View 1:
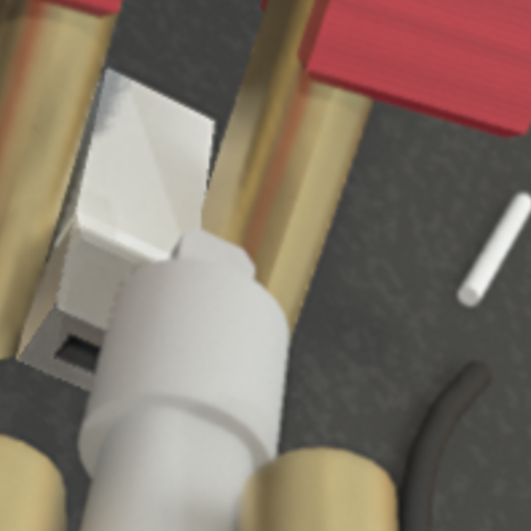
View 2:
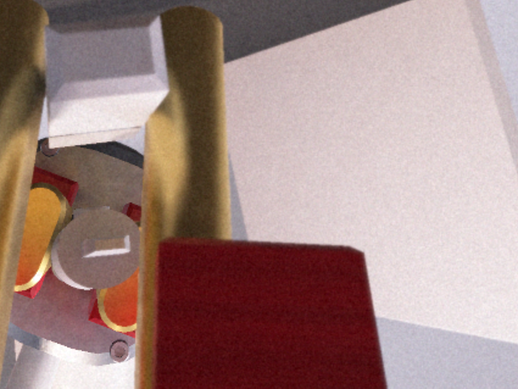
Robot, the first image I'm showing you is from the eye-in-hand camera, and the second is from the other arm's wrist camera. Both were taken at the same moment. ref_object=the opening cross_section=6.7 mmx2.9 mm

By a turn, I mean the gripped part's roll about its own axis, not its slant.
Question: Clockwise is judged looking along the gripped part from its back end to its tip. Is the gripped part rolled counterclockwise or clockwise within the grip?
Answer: Clockwise
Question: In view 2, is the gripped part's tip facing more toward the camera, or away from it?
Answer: Toward
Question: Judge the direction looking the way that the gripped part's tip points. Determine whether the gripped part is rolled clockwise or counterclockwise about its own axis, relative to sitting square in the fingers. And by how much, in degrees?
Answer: 25° clockwise
